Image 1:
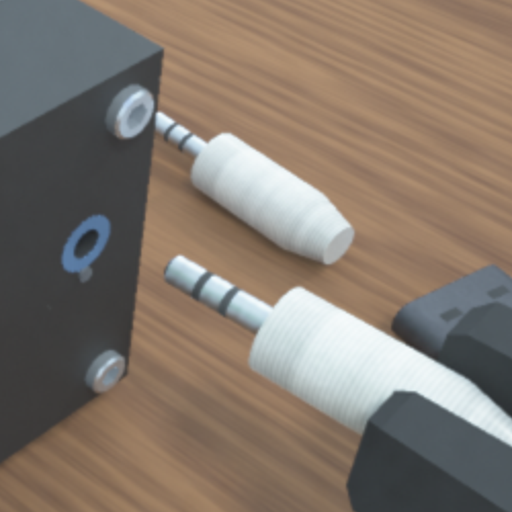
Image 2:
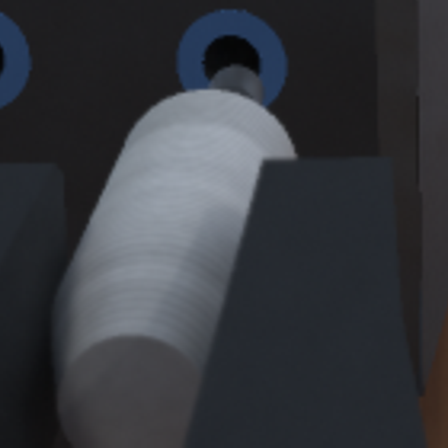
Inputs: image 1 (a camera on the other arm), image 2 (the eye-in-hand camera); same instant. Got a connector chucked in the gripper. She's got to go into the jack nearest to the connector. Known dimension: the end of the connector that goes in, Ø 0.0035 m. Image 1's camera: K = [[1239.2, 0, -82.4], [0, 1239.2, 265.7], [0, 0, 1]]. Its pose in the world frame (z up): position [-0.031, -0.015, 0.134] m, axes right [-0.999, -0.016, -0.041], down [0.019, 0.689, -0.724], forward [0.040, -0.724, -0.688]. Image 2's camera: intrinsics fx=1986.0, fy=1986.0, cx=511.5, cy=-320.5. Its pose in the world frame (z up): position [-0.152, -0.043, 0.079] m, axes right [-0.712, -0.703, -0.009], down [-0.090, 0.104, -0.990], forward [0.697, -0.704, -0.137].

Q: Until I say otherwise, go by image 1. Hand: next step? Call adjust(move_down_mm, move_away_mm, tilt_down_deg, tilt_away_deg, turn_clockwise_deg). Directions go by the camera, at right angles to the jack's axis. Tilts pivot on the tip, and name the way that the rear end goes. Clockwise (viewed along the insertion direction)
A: adjust(3.4, -0.3, 5, -4, 0)
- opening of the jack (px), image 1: x=86, y=243
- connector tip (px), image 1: x=170, y=267
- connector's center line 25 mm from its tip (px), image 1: x=369, y=382
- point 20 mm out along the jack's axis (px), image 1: x=215, y=337
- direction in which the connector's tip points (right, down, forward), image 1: [-0.71, -0.47, 0.53]
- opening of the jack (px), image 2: x=231, y=63
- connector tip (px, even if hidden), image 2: x=237, y=89
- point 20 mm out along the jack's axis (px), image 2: x=154, y=174
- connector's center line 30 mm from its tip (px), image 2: x=166, y=302
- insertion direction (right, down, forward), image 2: [0.09, -0.14, 0.99]
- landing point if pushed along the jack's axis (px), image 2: x=271, y=37
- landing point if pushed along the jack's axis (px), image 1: x=104, y=221
